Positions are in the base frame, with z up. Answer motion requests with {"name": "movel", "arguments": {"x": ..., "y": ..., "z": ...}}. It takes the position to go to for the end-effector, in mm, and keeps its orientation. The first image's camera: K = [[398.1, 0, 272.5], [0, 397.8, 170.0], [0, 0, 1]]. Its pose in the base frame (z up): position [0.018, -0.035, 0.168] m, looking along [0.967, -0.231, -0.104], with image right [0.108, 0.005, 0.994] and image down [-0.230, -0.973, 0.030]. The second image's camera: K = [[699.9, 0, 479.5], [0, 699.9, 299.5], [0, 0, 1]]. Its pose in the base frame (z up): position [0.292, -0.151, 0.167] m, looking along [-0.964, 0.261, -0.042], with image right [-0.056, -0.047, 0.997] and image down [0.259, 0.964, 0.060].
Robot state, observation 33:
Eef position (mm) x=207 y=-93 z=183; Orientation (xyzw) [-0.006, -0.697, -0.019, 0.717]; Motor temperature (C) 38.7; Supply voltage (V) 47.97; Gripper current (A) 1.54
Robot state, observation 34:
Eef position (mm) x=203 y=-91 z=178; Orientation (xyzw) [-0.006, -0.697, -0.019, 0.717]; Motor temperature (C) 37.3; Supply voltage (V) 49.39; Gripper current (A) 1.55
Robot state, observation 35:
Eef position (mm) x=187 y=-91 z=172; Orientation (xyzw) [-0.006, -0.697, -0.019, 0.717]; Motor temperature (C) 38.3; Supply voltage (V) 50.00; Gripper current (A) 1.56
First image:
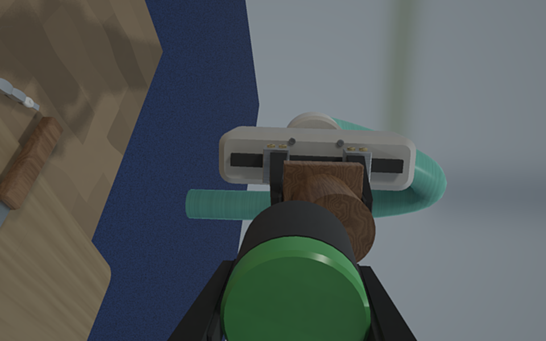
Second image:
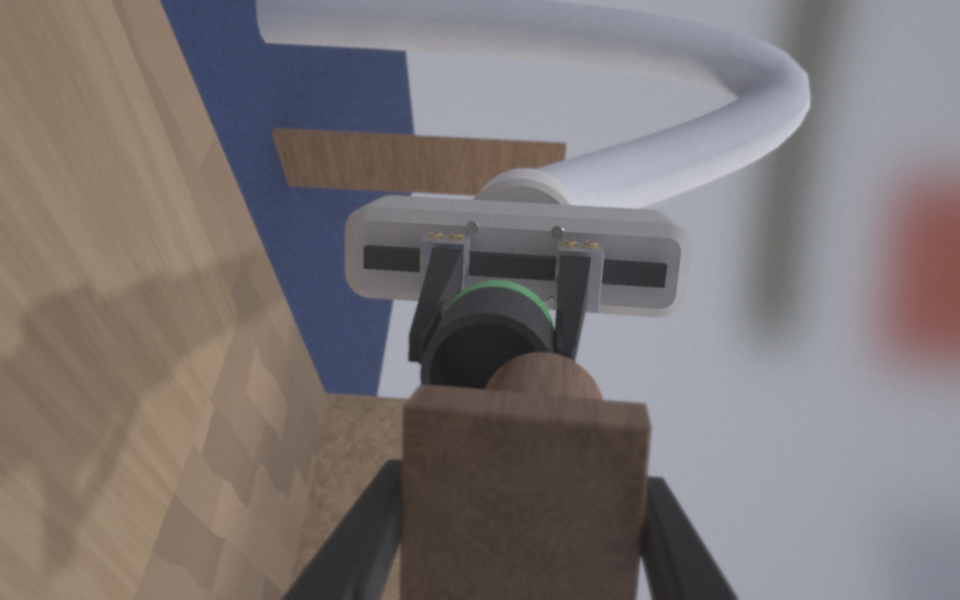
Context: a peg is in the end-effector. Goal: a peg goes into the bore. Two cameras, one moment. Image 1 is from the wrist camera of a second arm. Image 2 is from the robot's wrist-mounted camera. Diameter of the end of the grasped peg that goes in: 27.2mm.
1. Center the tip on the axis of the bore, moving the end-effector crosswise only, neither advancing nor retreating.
{"name": "movel", "arguments": {"x": 186, "y": -91, "z": 158}}

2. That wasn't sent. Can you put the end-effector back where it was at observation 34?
{"name": "movel", "arguments": {"x": 203, "y": -91, "z": 178}}
